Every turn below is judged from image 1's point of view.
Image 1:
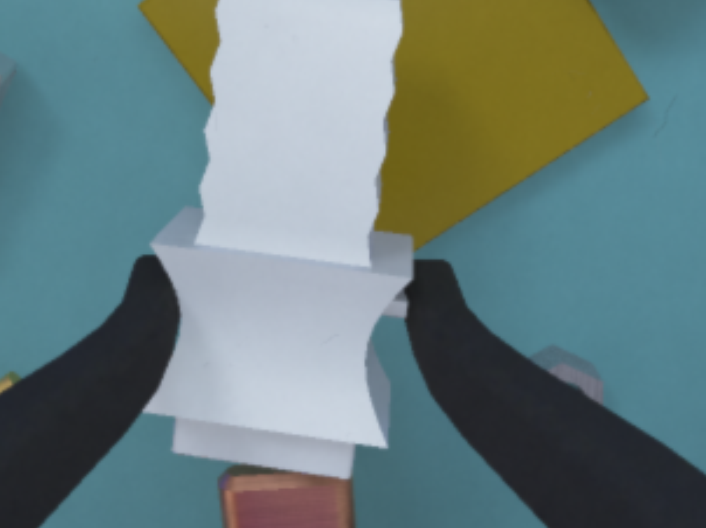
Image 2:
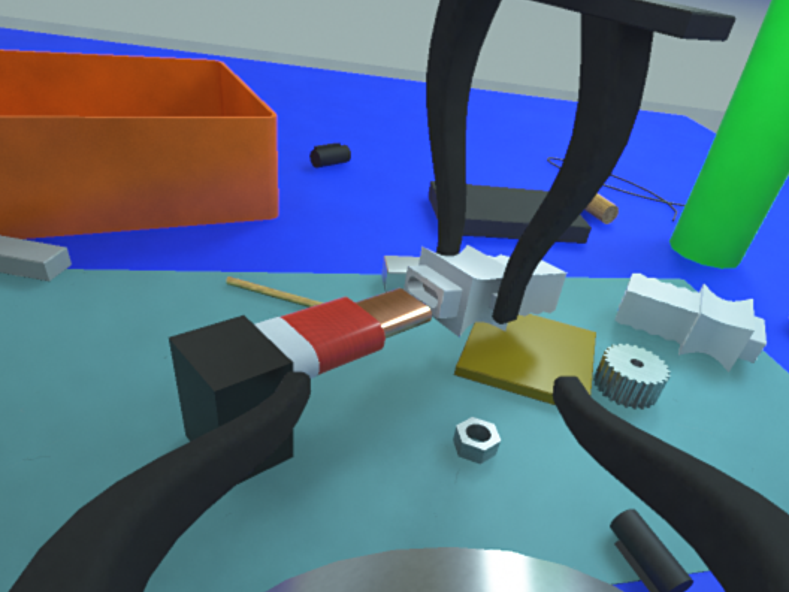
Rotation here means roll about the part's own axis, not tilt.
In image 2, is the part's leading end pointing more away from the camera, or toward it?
Toward

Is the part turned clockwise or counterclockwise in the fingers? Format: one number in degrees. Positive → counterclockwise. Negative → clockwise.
-6
